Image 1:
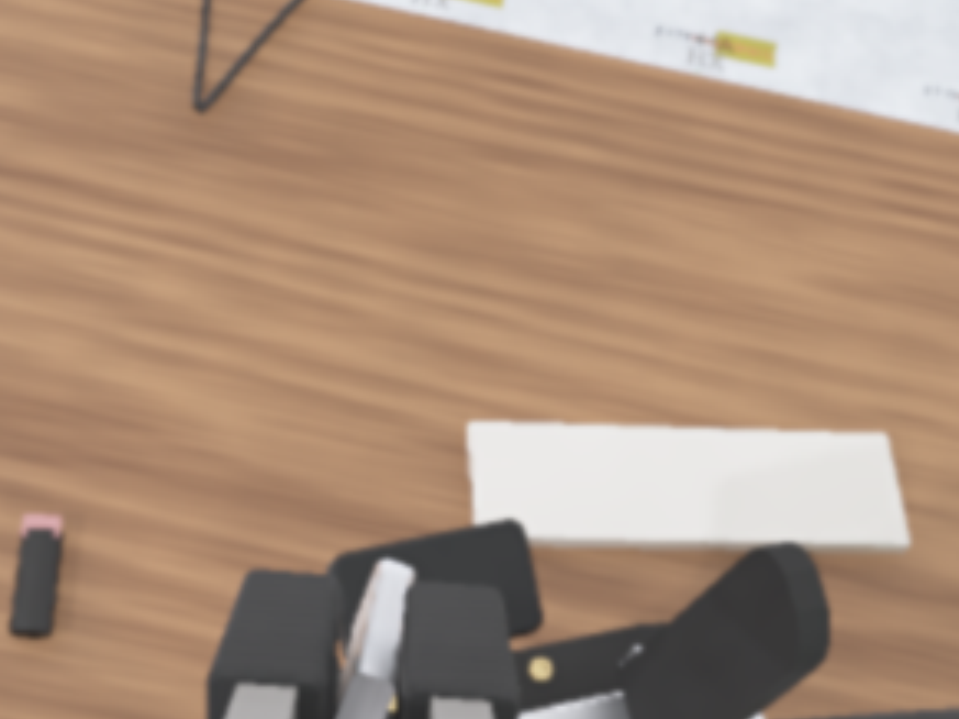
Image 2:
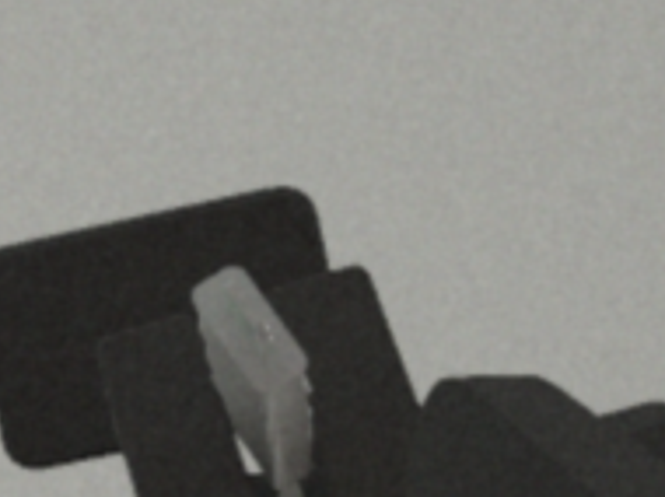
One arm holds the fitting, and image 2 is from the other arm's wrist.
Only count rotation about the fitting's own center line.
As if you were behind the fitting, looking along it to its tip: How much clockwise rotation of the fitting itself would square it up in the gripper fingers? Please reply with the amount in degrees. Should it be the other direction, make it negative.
-16

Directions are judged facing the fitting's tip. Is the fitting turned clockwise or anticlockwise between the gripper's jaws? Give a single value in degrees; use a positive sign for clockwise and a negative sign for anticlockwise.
-16

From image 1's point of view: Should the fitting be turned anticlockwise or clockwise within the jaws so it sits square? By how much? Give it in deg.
anticlockwise, 16°

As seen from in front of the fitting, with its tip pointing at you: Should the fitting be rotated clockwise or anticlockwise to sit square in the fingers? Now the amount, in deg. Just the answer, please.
clockwise, 16°
